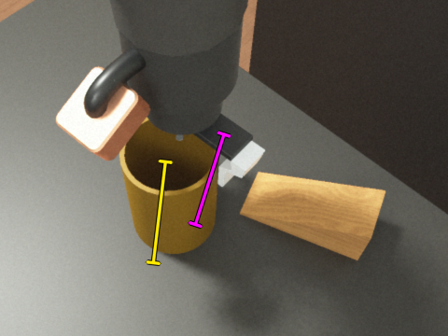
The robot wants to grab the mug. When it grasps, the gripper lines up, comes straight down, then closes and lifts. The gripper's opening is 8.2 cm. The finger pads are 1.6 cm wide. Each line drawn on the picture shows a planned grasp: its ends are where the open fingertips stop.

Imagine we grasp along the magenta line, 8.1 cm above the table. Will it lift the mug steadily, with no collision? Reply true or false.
false
